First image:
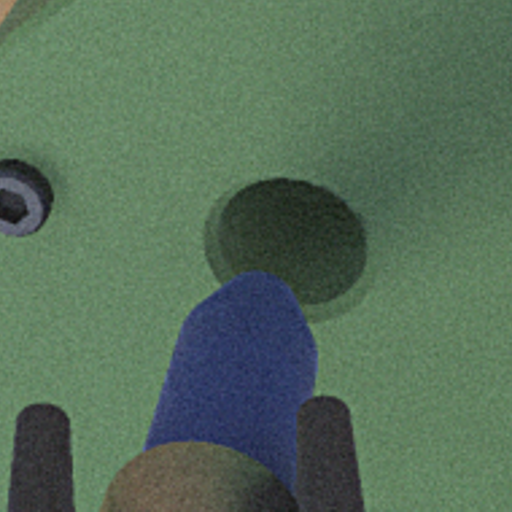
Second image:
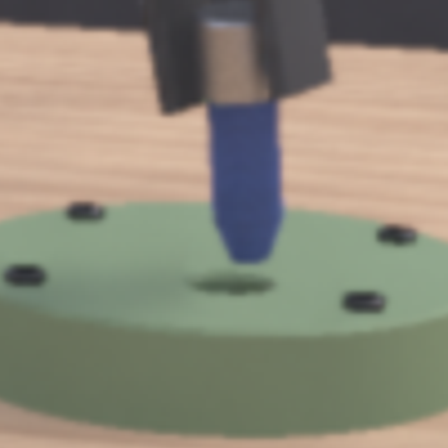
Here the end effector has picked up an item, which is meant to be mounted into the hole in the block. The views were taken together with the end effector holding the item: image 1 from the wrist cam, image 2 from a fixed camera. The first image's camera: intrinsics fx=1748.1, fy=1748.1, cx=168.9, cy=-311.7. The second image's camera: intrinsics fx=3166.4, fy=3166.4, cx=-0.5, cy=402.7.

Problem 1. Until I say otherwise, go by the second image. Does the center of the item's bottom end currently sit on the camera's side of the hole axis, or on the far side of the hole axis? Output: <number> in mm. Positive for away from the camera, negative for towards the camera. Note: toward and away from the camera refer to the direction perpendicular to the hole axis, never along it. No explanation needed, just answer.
+2

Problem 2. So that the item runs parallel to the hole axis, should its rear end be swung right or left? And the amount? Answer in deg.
5.1° right

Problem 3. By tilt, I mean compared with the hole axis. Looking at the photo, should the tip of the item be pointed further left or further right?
It should be pointed further left.

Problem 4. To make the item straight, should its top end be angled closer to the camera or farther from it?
It should be angled farther from the camera.

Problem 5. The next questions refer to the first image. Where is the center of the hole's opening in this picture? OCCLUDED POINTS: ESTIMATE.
[289, 250]

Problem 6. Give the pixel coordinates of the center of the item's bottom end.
[259, 305]

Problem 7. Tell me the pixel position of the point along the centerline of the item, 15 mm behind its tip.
[228, 432]

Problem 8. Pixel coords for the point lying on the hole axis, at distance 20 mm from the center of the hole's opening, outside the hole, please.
[240, 444]

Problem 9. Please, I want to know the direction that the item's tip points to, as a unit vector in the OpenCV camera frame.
[0.19, -0.23, 0.96]

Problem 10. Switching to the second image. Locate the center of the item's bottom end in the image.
[249, 257]

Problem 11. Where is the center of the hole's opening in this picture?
[229, 283]

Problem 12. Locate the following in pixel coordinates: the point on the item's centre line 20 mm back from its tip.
[243, 123]

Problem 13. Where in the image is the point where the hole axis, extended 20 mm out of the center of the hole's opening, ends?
[235, 145]

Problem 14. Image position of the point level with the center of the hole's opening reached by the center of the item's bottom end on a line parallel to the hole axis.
[248, 280]

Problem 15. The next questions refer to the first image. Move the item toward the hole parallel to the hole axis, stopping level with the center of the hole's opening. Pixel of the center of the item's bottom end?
[267, 276]

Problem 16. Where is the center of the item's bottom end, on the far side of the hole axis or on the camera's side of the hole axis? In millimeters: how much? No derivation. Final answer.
3 mm to the far side

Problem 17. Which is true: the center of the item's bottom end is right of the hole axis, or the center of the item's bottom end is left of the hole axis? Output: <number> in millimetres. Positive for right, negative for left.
-1

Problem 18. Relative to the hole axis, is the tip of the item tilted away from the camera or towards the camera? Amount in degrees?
7.3° away

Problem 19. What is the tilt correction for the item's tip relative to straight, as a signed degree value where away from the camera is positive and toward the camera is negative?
-7.3°
